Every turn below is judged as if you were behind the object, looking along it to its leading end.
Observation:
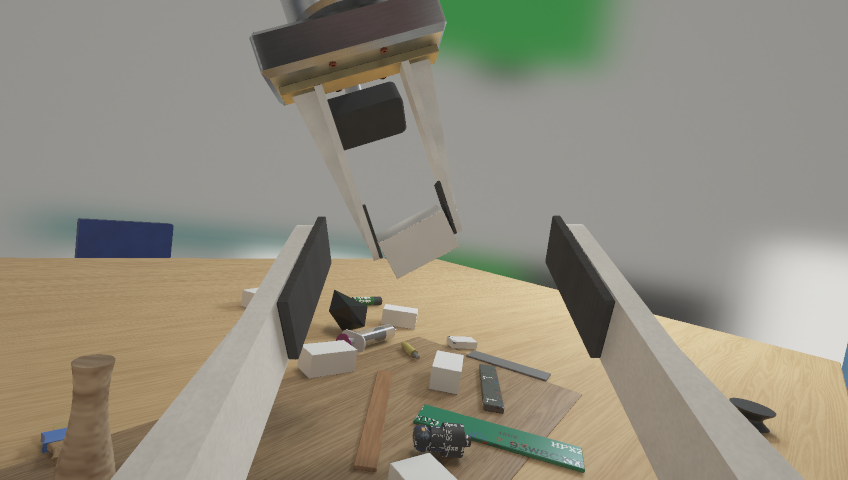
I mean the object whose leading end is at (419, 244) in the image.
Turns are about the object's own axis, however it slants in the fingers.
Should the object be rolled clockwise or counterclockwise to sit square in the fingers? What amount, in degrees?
counterclockwise, 10°
